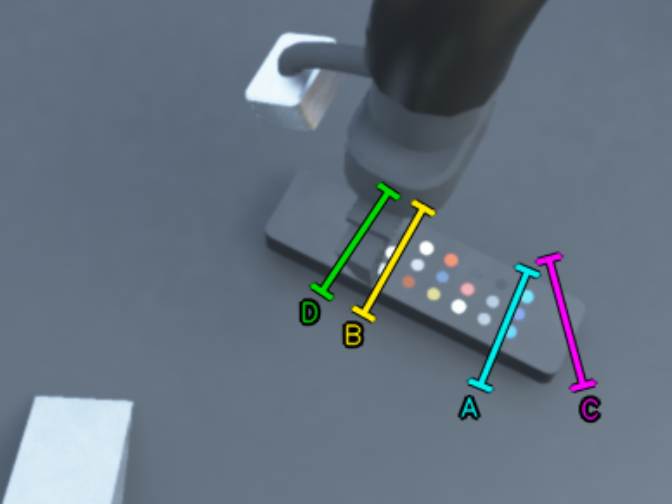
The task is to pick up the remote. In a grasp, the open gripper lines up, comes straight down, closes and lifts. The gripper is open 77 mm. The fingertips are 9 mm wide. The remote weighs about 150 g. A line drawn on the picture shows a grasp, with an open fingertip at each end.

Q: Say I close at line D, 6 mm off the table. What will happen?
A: It's held firmly, and lifts cleanly.
